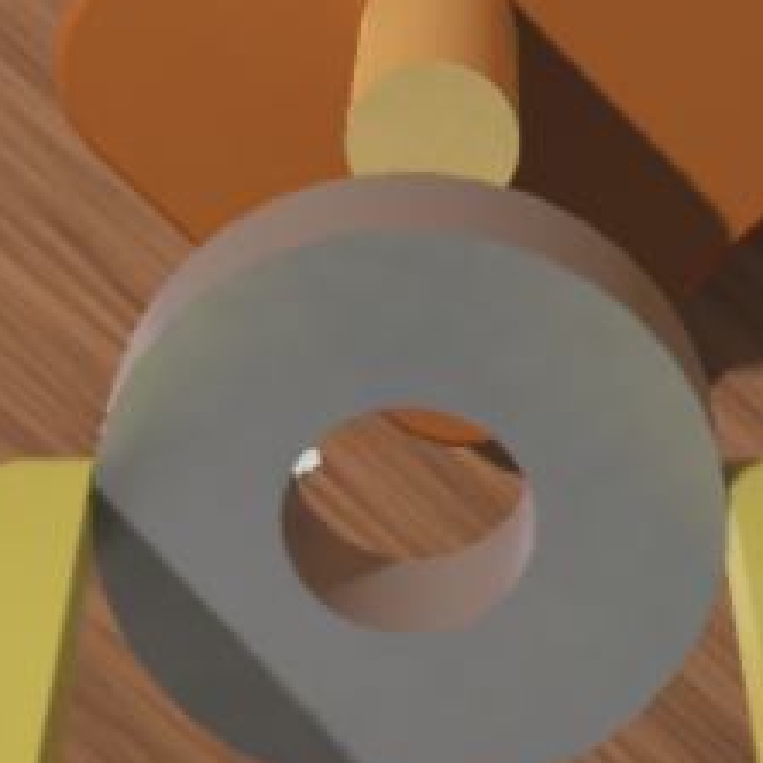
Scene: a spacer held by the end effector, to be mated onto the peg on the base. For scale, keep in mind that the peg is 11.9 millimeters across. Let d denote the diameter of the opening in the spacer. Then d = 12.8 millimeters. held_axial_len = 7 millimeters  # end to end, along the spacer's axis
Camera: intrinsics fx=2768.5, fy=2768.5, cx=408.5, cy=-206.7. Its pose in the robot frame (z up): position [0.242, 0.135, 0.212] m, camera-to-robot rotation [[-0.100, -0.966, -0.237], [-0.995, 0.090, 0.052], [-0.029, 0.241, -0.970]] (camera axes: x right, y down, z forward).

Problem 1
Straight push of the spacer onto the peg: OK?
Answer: Yes. It's lined up and straight, so slide it straight on.
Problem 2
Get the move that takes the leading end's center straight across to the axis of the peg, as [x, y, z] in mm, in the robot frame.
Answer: [0.2, -0.2, 0.0]
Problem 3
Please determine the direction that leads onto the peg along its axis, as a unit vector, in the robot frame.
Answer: [0.00, 0.00, -1.00]
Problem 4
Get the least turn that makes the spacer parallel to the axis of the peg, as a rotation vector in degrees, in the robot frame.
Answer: [0, 2, 0]
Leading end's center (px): (411, 450)
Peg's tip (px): (432, 143)
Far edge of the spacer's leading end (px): (396, 715)
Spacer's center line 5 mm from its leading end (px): (409, 499)
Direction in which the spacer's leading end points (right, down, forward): [0.03, -0.27, 0.96]
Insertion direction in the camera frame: [0.03, -0.24, 0.97]
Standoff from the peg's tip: 44.2 mm
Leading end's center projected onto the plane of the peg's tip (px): (429, 146)
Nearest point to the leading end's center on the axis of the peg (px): (415, 446)
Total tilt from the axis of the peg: 2 deg
